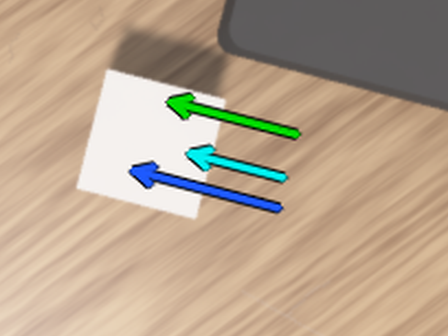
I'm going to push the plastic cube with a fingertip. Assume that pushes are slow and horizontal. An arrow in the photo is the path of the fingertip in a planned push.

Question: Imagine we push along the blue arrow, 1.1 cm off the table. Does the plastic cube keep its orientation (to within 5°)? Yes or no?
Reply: No
